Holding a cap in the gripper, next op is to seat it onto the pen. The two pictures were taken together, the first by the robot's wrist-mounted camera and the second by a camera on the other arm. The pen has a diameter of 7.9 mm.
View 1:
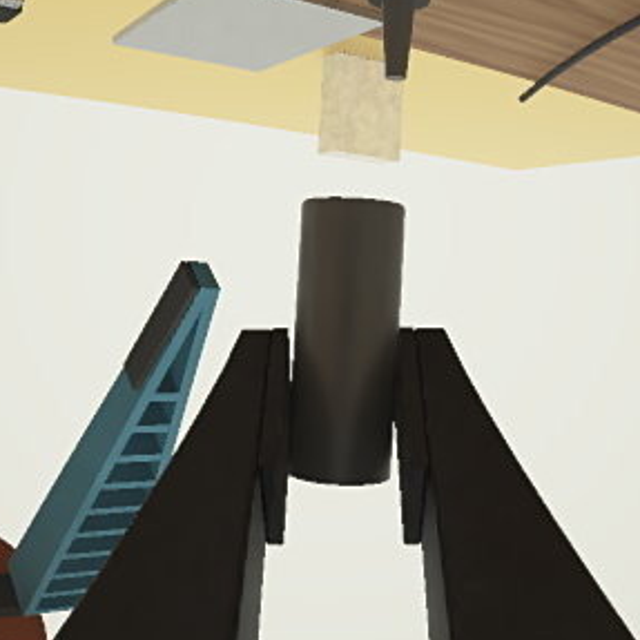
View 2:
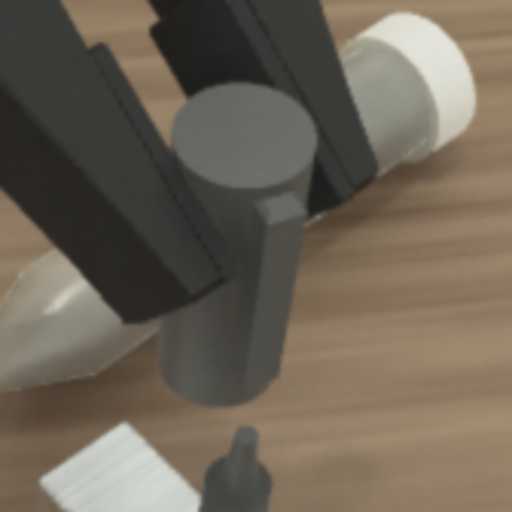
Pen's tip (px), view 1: (395, 78)
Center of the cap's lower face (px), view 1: (353, 203)
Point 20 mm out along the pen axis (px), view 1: (387, 258)
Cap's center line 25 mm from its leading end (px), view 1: (340, 437)
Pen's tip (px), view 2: (246, 434)
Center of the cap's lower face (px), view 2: (217, 360)
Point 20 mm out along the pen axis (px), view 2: (268, 312)
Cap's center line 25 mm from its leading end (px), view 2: (239, 171)
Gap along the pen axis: 14.4 mm
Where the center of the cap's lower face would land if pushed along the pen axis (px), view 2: (205, 445)
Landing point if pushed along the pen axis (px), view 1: (360, 72)
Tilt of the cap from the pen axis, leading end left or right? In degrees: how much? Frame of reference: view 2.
Right, 1°
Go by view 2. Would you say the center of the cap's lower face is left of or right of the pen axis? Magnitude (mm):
Left, 3.9 mm
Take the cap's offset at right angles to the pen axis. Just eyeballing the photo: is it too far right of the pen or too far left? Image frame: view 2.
It's too far left.
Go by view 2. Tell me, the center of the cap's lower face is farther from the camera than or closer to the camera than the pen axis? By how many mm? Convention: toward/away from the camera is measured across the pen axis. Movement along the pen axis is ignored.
Closer, 2.0 mm
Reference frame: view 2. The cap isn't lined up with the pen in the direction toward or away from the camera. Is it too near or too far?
Too near
